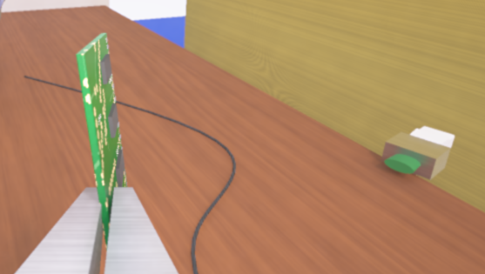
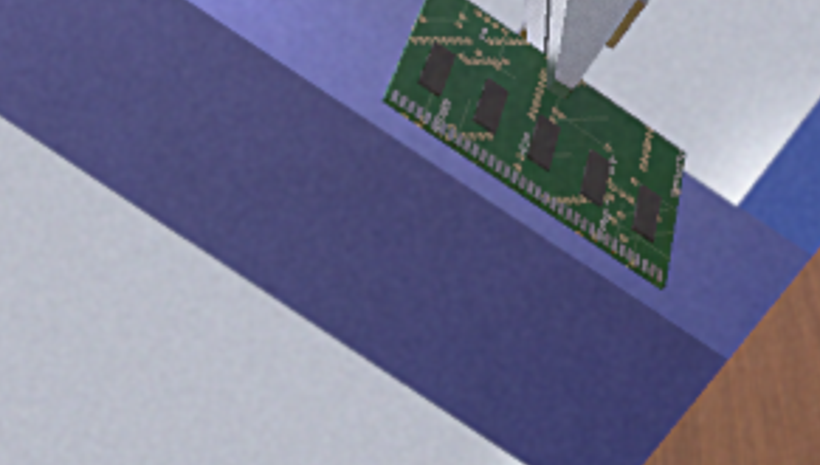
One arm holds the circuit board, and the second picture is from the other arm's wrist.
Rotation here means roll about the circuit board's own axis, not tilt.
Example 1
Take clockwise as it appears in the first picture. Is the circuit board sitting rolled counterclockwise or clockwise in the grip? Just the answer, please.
counterclockwise
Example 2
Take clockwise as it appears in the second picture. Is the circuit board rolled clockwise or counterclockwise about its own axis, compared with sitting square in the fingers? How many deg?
clockwise, 7°
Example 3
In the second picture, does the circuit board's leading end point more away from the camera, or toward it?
toward
